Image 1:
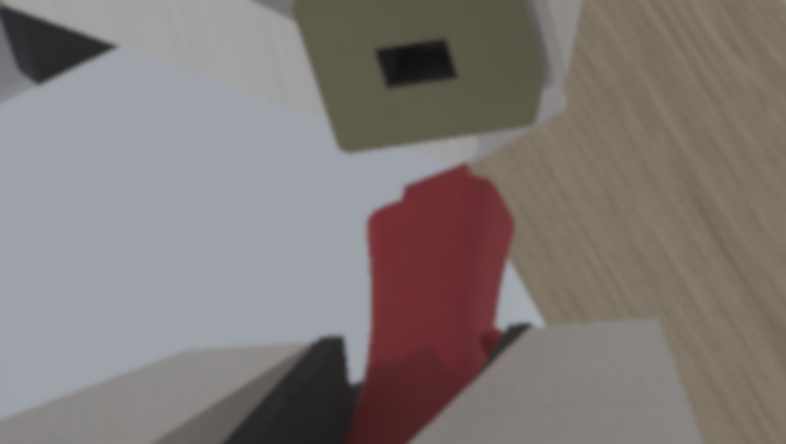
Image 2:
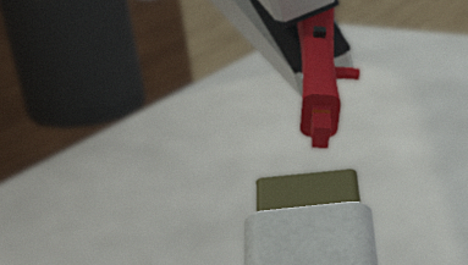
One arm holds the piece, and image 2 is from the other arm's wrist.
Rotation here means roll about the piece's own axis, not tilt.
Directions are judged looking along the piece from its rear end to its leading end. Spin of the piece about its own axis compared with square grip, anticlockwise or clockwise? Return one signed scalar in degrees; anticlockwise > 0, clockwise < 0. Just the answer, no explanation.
16.2

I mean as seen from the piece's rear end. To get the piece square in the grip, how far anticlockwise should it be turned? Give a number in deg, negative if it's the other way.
-16.2

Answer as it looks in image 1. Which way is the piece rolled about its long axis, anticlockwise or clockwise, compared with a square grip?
Anticlockwise

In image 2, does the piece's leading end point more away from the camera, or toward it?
Toward
